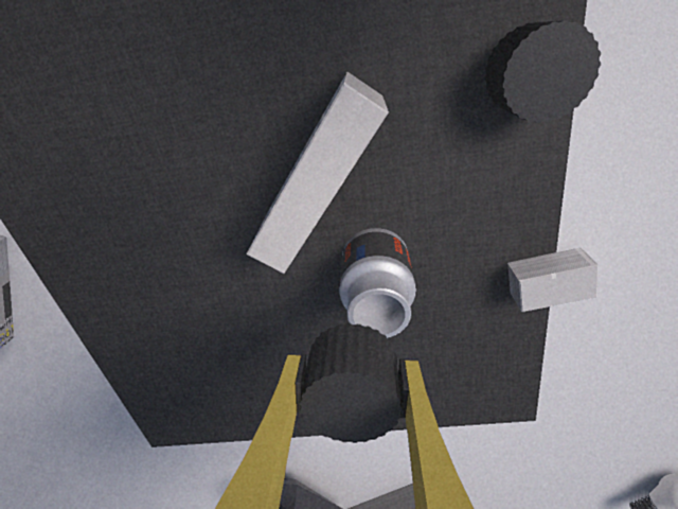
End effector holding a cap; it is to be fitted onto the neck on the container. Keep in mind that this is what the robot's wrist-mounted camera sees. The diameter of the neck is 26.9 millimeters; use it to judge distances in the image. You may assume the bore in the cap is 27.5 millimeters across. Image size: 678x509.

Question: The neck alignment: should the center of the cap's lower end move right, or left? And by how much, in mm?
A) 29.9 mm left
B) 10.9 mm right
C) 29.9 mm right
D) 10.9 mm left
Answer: B
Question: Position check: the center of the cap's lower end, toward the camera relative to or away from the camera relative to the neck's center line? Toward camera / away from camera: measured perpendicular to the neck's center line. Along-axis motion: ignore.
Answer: Away
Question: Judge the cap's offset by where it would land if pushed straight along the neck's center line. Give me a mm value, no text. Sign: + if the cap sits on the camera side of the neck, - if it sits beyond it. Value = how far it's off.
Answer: -1.9
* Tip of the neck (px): [379, 315]
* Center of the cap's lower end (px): [352, 358]
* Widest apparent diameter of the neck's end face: 61 px
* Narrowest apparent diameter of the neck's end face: 48 px
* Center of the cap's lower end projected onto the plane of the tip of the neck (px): [353, 319]
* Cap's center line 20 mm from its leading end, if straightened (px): [351, 402]
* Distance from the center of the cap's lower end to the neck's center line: 11.1 mm
